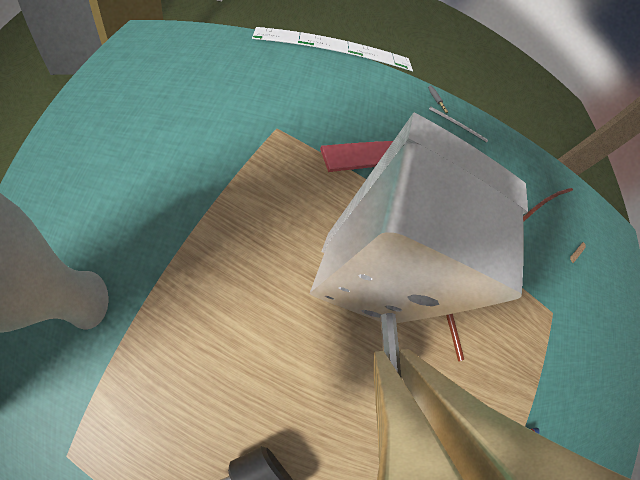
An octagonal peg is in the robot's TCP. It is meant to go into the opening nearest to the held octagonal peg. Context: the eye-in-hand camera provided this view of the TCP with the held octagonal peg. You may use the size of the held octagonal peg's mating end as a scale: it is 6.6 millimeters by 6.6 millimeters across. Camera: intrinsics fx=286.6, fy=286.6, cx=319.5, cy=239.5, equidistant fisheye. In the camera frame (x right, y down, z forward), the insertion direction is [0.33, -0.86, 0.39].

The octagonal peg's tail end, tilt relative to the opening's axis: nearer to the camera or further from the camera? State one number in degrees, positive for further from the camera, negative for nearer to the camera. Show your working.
If it were straight, the octagonal peg would be seen about 77° from end-on
It's seen about 72° from end-on
Its tail end leans 77 - 72 = 5° nearer to the camera, so its tip points further from the camera
So: -5
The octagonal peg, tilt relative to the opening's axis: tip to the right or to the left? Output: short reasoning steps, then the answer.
Tip at [387, 315]
20 mm back along its center line: [391, 358]
If it were straight, that would be at [375, 357]
The difference has a component of 16.0 px to the right
At about 2.27 px/mm, that's 16.0 / 2.27 = 7.0 mm
Its tail end leans asin(7.0 / 20) = 20° that way, so its tip points to the left
So: left
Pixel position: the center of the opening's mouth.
[393, 308]
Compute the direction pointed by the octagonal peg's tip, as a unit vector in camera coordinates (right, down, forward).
[0.00, -0.83, 0.55]
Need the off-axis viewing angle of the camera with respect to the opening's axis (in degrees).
76°
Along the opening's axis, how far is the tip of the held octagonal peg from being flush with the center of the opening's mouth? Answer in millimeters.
2.3 mm
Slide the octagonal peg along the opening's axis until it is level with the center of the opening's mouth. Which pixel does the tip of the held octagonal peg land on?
[389, 310]
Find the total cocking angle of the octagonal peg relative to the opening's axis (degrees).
21°
